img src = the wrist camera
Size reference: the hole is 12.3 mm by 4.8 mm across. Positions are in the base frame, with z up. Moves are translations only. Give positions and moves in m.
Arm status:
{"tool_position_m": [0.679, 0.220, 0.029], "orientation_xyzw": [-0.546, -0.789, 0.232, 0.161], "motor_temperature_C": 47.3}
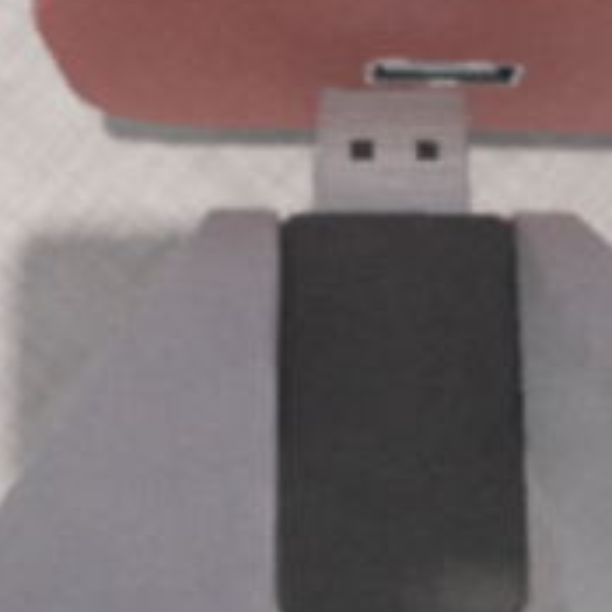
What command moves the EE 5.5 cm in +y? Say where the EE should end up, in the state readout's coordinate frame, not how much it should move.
[0.679, 0.275, 0.029]
